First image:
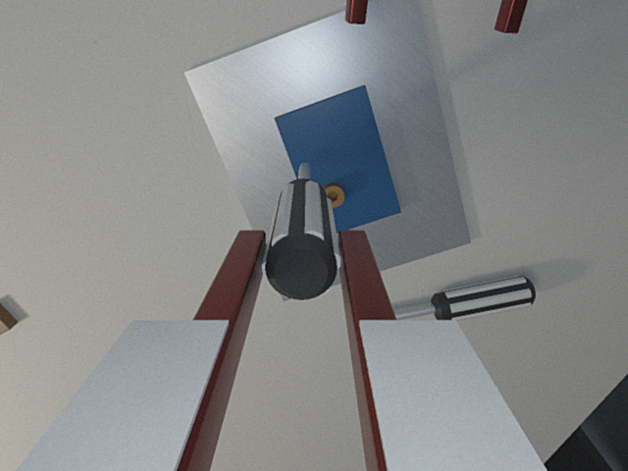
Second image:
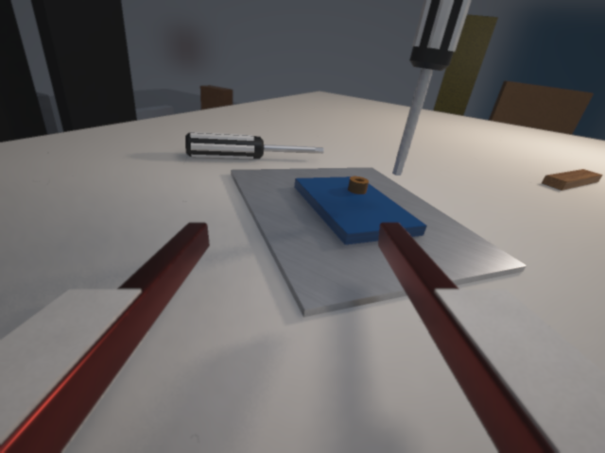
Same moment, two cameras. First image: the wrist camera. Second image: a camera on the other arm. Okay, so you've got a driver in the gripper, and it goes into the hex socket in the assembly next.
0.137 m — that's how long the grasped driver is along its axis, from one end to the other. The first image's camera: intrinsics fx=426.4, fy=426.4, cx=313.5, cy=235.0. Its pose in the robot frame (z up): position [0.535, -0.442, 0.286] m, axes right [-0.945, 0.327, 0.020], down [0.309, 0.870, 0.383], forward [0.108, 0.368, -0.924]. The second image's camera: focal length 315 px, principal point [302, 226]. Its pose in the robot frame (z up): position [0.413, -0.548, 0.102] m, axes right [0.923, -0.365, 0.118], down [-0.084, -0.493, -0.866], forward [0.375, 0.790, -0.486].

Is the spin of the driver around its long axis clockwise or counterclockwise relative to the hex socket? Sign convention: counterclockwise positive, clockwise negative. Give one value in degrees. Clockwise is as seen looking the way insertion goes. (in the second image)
-19
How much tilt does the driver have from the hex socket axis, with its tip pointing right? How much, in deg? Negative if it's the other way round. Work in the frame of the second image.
-1
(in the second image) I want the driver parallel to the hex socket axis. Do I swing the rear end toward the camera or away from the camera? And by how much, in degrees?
0°
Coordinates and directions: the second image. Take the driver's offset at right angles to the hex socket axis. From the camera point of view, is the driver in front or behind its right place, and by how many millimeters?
In front, 15.8 mm
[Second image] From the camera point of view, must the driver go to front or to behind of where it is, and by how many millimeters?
To behind, 15.8 mm
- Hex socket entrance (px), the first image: [333, 196]
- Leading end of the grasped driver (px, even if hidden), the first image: [304, 167]
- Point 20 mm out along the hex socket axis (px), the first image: [335, 206]
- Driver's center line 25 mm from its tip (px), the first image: [304, 178]
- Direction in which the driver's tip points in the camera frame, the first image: [-0.01, -0.38, 0.93]
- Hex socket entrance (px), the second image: [359, 179]
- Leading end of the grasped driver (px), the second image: [396, 174]
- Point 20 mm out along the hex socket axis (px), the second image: [365, 153]
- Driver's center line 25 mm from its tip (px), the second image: [407, 137]
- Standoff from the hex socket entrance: 14.7 mm
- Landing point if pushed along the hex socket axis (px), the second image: [391, 194]
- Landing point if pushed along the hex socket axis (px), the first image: [304, 162]
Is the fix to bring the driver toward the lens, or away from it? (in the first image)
Away from the lens, 24.9 mm.
